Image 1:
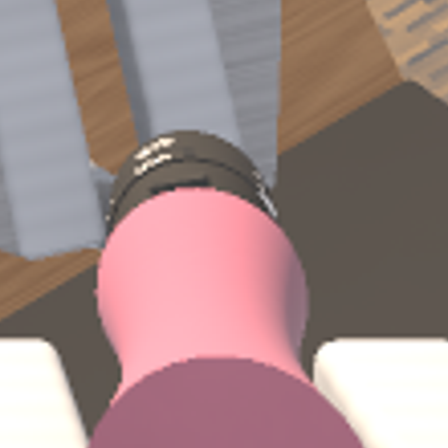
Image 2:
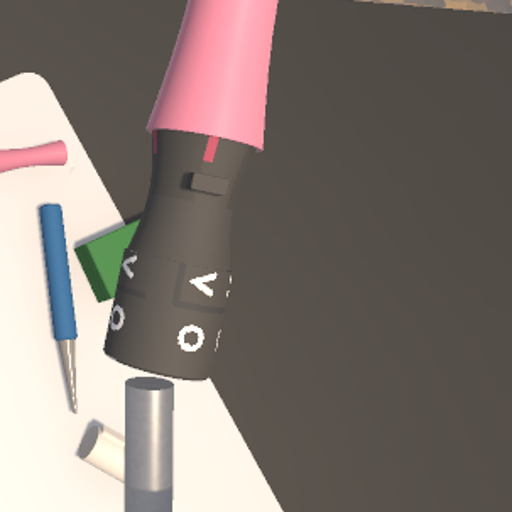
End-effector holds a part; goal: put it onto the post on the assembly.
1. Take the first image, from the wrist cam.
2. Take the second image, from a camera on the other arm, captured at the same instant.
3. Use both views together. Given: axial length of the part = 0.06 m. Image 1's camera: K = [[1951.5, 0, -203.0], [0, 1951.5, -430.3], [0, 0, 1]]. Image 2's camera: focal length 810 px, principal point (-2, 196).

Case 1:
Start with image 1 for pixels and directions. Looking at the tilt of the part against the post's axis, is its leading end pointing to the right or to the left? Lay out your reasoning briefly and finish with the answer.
Leading end at (190, 211)
30 mm back along its center line: (204, 321)
If it were straight, that would be at (312, 278)
The difference has a component of 106.7 px to the left
At about 17.93 px/mm, that's 106.7 / 17.93 = 6.0 mm
Its rear end leans asin(6.0 / 30) = 12° that way, so its leading end points to the right
So: Right
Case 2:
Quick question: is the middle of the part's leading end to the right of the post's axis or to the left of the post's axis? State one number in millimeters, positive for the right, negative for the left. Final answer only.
-0.5
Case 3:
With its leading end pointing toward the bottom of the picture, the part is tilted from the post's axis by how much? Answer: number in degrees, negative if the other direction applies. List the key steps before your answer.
Leading end at (190, 211)
30 mm back along its center line: (204, 321)
If it were straight, that would be at (312, 278)
The difference has a component of 44.0 px toward the bottom of the picture
At about 19.05 px/mm, that's 44.0 / 19.05 = 2.3 mm
Its rear end leans asin(2.3 / 30) = 4° that way, so its leading end points toward the top of the picture
So: -4
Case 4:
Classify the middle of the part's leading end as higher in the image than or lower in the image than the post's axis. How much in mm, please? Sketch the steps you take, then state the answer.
Leading end at (190, 211), post at (189, 271)
Gap along the axis ≈ 3.2 mm
Pushed straight on, it lands at (180, 206)
Its miss has a component of 65.2 px toward the top of the picture
Scale that way ≈ 14.6 px/mm
Offset = 65.2 / 14.6 = 4.5 mm
So: Higher, 4.5 mm
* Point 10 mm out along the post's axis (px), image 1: (223, 294)
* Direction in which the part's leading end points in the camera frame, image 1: [0.17, 0.12, 0.98]
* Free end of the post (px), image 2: (149, 383)
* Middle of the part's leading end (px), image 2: (155, 365)
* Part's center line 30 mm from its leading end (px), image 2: (214, 85)
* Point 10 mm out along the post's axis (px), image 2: (150, 293)
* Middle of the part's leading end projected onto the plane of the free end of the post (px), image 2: (155, 395)
